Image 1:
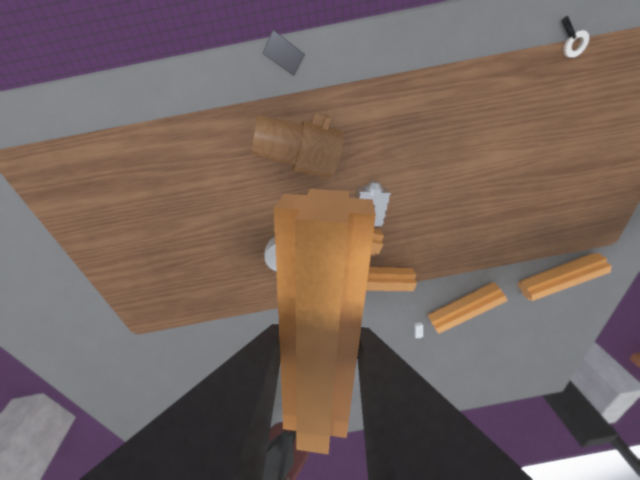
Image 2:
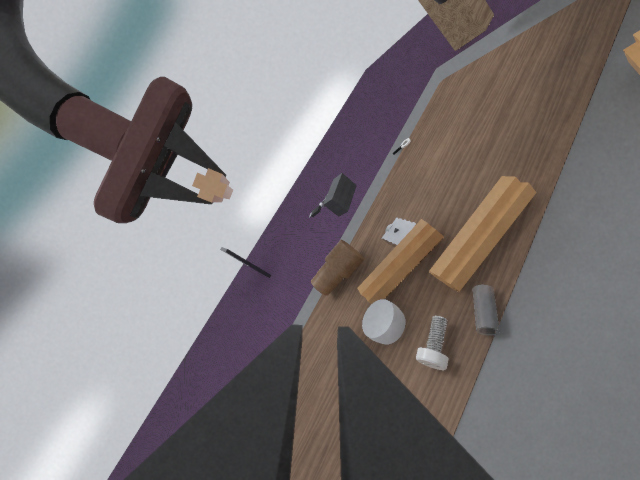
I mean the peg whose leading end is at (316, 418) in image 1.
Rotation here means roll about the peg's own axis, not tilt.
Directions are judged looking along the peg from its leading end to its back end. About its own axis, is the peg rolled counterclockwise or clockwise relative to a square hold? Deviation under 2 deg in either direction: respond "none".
counterclockwise
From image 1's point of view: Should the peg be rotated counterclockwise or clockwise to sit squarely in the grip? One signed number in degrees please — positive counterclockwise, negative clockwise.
5
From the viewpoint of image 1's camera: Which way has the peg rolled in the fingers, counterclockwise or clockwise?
clockwise
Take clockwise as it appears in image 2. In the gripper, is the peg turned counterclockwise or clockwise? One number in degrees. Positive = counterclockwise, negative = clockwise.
5
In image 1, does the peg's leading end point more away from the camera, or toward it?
away
